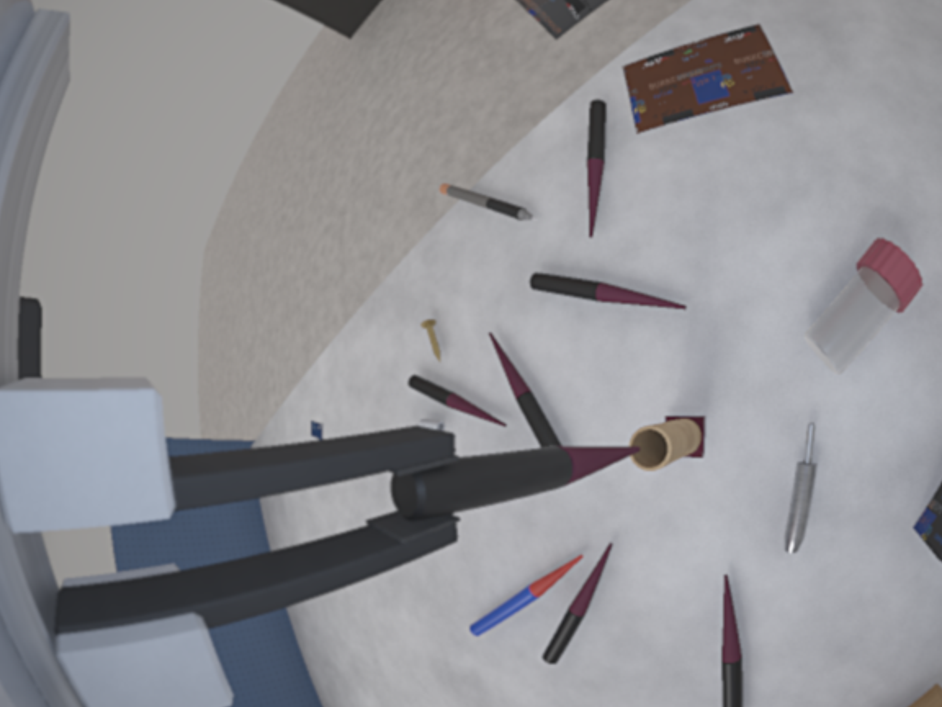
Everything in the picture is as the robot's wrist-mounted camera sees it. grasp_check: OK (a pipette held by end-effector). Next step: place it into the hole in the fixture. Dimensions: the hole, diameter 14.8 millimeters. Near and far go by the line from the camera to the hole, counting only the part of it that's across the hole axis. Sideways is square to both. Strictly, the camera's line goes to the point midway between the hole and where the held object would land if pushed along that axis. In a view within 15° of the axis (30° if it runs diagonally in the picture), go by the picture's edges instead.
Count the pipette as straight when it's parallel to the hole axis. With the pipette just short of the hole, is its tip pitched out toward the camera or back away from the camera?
Out toward the camera

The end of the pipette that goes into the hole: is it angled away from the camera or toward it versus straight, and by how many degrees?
Toward the camera, 4.4°

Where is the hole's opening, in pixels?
(649, 448)

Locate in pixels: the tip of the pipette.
(637, 449)

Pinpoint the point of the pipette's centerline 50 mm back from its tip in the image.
(554, 467)

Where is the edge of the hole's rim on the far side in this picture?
(631, 454)

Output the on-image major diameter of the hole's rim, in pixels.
39 px

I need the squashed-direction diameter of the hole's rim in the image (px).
37 px

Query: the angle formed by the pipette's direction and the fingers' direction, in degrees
7.9°

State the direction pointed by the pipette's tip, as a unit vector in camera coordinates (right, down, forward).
[0.69, 0.12, 0.72]

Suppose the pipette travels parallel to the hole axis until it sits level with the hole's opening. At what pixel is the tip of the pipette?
(645, 446)

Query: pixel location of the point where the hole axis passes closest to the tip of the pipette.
(641, 451)
